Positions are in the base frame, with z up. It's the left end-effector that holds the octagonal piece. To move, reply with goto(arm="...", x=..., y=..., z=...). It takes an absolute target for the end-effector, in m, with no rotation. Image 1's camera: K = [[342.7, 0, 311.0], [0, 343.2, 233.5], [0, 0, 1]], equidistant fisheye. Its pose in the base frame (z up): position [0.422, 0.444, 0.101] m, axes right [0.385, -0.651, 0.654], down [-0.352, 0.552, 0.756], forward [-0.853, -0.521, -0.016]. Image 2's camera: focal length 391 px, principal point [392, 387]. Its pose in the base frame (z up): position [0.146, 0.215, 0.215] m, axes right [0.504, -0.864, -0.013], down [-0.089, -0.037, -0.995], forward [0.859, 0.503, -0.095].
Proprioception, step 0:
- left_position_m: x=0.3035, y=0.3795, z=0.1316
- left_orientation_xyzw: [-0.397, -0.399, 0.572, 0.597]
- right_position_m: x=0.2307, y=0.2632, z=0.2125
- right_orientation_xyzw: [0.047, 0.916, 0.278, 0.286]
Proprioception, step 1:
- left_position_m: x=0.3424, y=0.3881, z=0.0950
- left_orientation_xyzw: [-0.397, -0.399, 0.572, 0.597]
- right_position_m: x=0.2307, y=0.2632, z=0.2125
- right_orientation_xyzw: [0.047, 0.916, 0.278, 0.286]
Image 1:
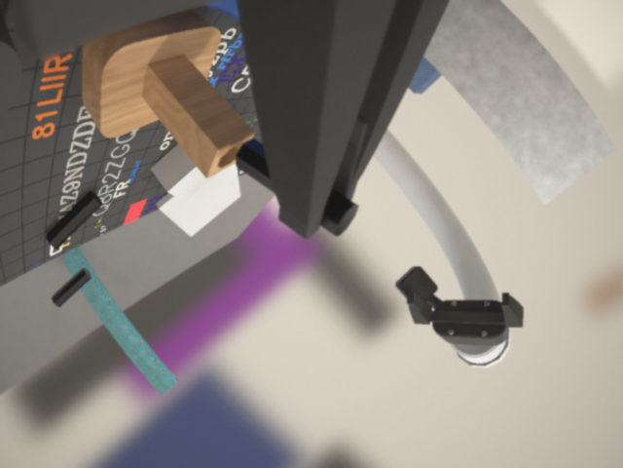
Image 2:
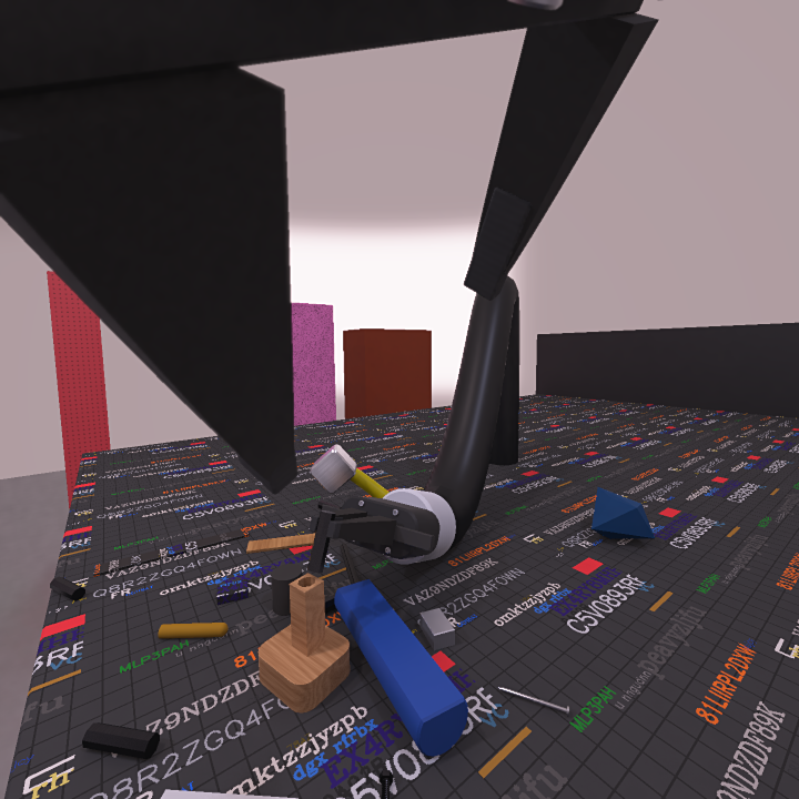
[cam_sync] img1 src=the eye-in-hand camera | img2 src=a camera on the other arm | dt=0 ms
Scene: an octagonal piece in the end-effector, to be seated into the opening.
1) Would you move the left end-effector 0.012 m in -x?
goto(arm="left", x=0.3304, y=0.3881, z=0.0950)
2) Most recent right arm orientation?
[0.047, 0.916, 0.278, 0.286]
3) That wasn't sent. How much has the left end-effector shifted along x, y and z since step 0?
x=0.0389, y=0.0086, z=-0.0366
